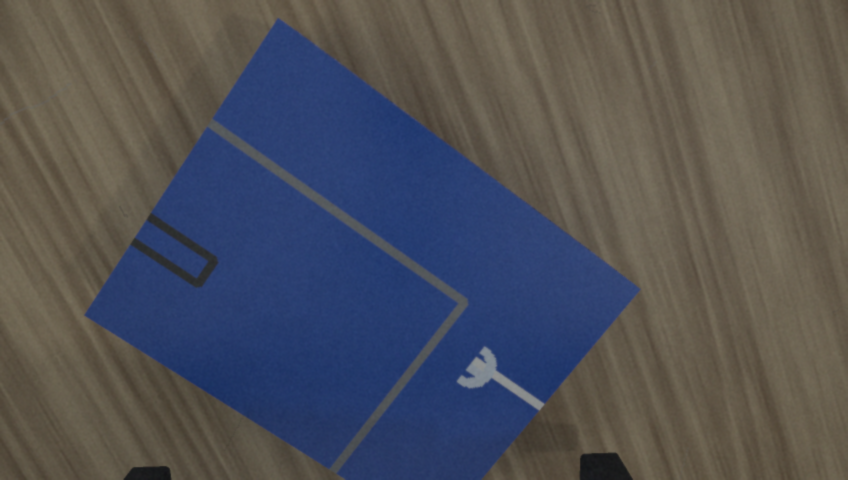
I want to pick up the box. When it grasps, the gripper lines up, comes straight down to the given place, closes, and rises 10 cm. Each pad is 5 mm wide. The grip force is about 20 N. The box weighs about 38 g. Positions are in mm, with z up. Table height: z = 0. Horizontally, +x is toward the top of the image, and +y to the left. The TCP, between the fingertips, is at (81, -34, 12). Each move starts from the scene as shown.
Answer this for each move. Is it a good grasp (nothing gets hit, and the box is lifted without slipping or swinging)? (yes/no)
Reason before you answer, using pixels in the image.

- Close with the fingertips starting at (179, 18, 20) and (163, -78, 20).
Open fingertips: (88, 40) and (588, 122)
Their height above the table: 20 mm
Way in: clear.
The fingers overlap it by 5 mm from their tips.
They meet a corner or a slope.
That's too steep for friction to hold.
Answer: no

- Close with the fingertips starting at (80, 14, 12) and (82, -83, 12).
Open fingertips: (172, 479) and (579, 466)
Their height above the table: 12 mm
Way in: clear.
The fingers overlap it by 13 mm from their tips.
They meet a corner or a slope.
That's too steep for friction to hold.
Answer: no

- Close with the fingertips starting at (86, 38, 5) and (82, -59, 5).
Open fingertips: (82, 443) and (477, 452)
Their height above the table: 5 mm
Way in: clear.
The fingers overlap it by 20 mm from their tips.
They meet a corner or a slope.
That's too steep for friction to hold.
Answer: no

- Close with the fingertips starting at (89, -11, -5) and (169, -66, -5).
Open fingertips: (291, 410) and (507, 95)
Their height above the table: -5 mm
Way in: a finger hits the table at (501, 85).
Answer: no
